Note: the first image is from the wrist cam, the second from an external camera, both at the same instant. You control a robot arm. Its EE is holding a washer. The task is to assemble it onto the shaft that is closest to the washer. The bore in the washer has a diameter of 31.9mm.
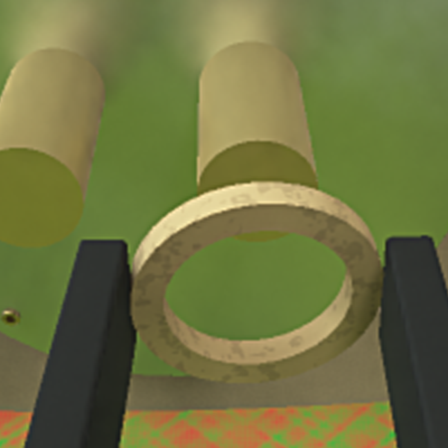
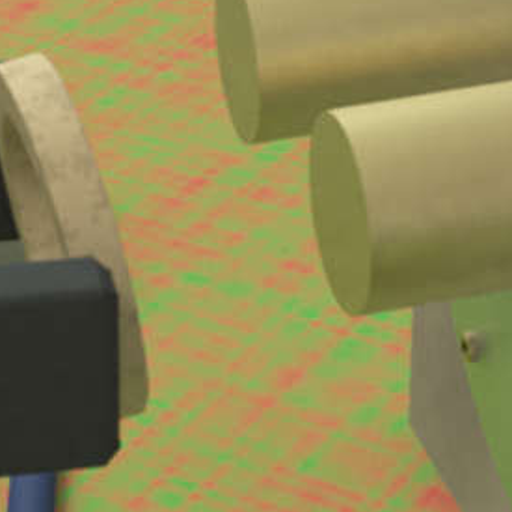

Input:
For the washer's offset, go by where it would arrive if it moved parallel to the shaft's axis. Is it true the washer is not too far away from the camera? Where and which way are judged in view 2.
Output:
No
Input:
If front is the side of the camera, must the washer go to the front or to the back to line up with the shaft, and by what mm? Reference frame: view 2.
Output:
To the front, 0.7 mm.
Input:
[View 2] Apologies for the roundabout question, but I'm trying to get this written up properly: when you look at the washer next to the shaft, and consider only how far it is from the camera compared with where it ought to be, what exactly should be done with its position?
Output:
Move it closer to the camera
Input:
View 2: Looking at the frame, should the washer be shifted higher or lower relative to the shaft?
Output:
Lower
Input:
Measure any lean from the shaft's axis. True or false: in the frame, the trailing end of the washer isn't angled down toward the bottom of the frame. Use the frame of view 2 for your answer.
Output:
False
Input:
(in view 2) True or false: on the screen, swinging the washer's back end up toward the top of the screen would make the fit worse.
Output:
False
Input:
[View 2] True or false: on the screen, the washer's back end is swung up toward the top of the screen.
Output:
False
